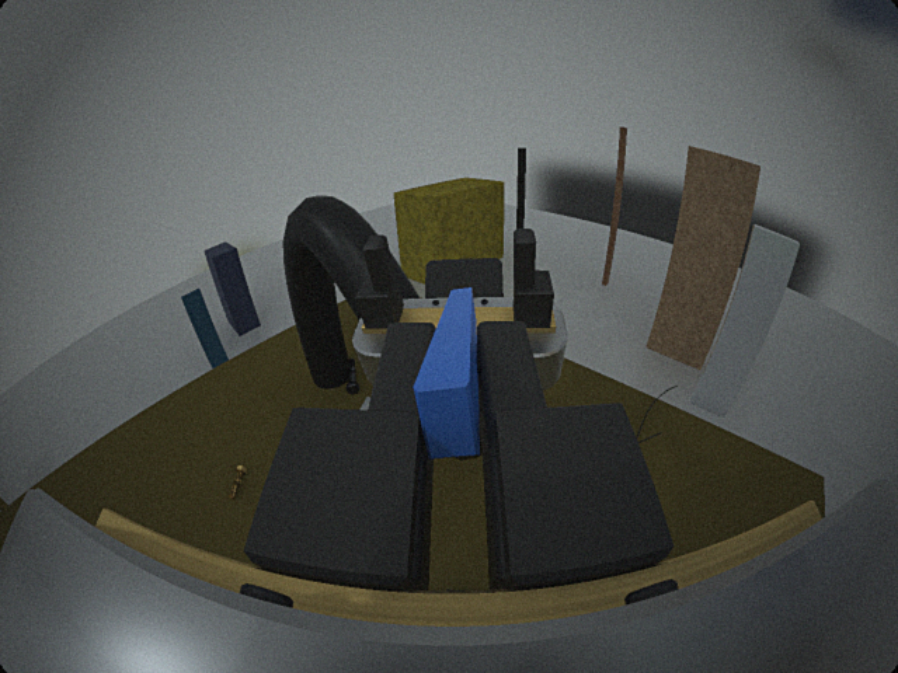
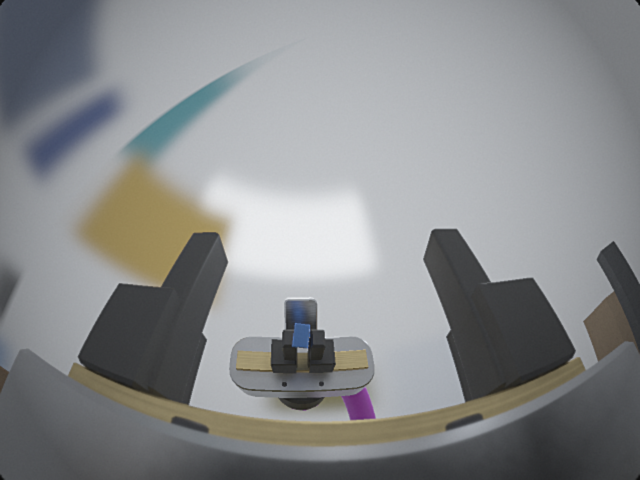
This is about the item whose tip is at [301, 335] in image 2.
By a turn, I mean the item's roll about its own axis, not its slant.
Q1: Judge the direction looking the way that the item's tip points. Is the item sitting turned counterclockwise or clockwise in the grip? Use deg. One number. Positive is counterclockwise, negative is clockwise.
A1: 8
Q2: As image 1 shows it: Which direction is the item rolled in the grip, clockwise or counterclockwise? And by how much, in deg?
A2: counterclockwise, 8°
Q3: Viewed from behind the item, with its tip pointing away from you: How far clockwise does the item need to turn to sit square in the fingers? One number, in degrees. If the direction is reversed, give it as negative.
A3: 8
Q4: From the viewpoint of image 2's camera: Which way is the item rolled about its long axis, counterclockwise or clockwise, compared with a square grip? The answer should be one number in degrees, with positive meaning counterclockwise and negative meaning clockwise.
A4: -8
